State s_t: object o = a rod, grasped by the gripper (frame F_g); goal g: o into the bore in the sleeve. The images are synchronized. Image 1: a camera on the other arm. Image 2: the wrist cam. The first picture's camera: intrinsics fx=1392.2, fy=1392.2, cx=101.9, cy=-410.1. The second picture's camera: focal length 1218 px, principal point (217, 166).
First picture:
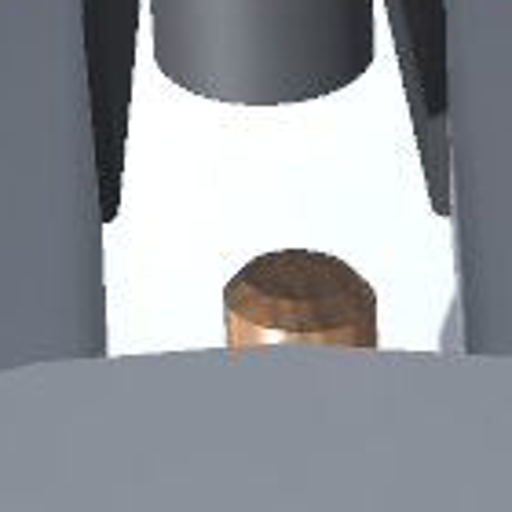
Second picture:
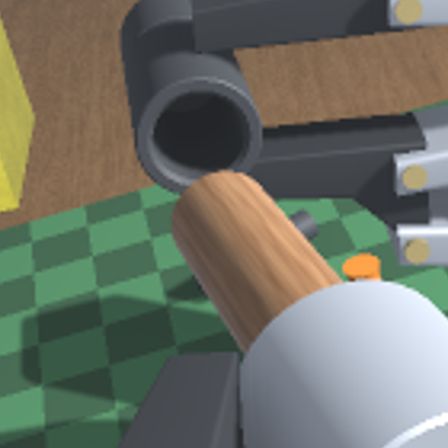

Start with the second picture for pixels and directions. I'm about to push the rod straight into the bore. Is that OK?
No. Swing the rod's back end 10° left, pivoting on its tip. Shift the rod 0.2 cm towards the camera. Then guide it straight in.
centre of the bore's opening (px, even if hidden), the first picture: (263, 50)
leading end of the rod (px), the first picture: (298, 274)
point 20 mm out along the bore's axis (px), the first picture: (275, 240)
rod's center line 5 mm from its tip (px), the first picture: (300, 325)
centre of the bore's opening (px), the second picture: (199, 139)
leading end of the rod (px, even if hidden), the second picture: (216, 214)
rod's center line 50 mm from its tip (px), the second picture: (347, 390)
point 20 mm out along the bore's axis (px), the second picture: (213, 190)
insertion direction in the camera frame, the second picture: [-0.12, -0.40, 0.91]
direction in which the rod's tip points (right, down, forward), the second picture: [-0.29, -0.35, 0.89]
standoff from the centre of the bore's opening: 2.4 cm
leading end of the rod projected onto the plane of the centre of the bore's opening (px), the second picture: (199, 150)
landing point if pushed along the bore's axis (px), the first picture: (284, 49)
